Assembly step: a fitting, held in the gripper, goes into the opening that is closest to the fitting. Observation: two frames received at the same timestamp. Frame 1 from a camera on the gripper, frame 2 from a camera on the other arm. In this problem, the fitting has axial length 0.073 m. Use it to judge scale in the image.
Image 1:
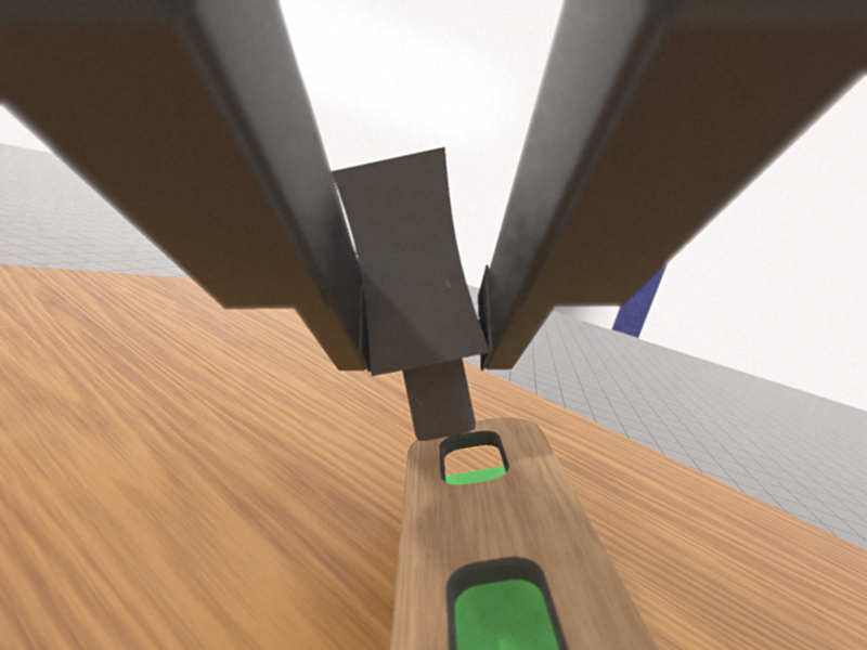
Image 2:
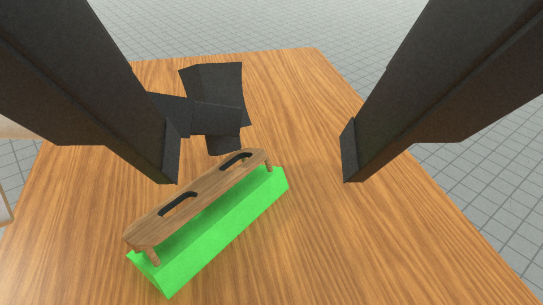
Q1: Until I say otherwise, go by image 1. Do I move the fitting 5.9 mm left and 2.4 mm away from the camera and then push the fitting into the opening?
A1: No. That move goes the wrong way. Swing the fitting's back end 16.5 deg towards the camera, pivoting on its leading end. Move the fitting 5.9 mm right and 2.4 mm away from the camera. Then guide it straight in.
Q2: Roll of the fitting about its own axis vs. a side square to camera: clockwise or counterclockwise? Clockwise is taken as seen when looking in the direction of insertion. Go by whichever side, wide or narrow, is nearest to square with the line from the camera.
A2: clockwise
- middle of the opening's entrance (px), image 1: (471,455)
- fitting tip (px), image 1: (447,430)
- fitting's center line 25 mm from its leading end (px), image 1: (429,345)
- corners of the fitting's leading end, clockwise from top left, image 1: (422,429), (472,419), (476,430), (416,443)
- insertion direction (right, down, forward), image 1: [0.17, 0.96, 0.21]
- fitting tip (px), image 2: (225,152)
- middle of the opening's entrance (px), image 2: (235,161)
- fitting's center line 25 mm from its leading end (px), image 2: (220,123)
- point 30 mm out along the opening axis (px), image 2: (223,130)
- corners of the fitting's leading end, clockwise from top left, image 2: (207,155), (232,148), (243,148), (218,156)
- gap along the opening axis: 10.3 mm
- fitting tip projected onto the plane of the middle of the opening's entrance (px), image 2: (229,162)
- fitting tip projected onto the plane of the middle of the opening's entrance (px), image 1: (452,462)
